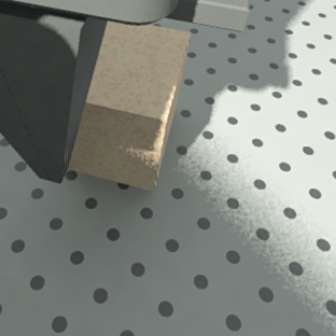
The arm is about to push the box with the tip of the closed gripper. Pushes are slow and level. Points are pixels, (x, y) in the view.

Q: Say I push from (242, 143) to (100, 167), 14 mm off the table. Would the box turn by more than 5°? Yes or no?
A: Yes
